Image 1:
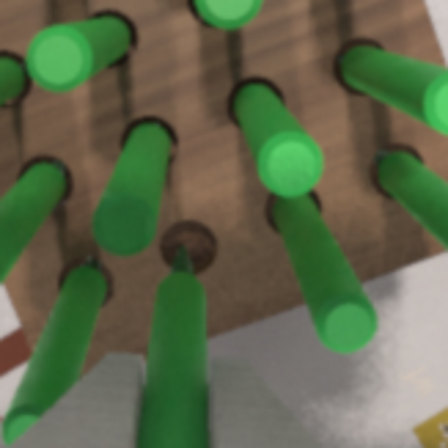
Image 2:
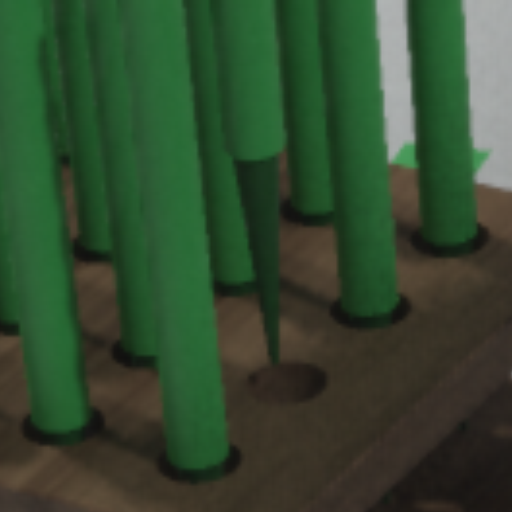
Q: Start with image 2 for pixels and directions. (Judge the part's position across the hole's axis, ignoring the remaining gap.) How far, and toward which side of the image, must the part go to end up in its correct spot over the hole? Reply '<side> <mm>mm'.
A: right 1.2mm
